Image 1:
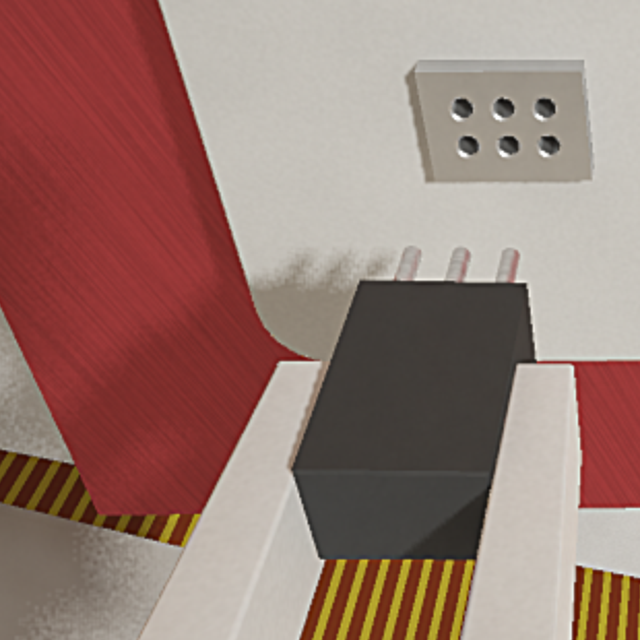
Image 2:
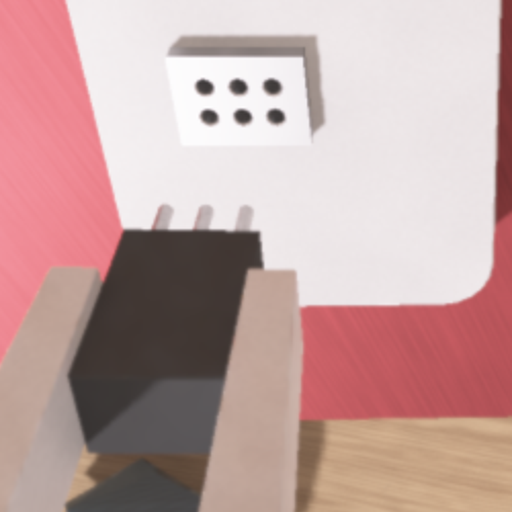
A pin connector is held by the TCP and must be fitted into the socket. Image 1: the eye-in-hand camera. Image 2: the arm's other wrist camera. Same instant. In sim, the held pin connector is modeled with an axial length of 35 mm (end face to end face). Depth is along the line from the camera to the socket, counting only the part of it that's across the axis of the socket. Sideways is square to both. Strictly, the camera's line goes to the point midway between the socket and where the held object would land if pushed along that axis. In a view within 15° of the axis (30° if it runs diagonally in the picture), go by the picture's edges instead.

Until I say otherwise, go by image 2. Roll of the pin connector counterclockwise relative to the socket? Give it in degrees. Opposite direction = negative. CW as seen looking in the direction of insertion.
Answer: -1.7
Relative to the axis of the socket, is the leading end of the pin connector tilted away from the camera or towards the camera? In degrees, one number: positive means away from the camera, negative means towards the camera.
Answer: 2.0
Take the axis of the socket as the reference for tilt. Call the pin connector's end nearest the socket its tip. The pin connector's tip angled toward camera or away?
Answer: away
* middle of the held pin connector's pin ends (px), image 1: (464, 274)
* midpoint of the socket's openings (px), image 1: (506, 128)
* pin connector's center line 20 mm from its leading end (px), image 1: (432, 399)
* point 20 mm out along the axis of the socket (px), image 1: (482, 212)
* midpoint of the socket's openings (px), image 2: (240, 102)
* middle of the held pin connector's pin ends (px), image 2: (208, 227)
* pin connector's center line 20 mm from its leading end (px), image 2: (182, 324)
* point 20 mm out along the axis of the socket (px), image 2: (221, 175)
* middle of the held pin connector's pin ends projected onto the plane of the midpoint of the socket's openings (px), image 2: (241, 102)
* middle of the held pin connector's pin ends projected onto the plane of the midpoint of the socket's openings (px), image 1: (505, 128)
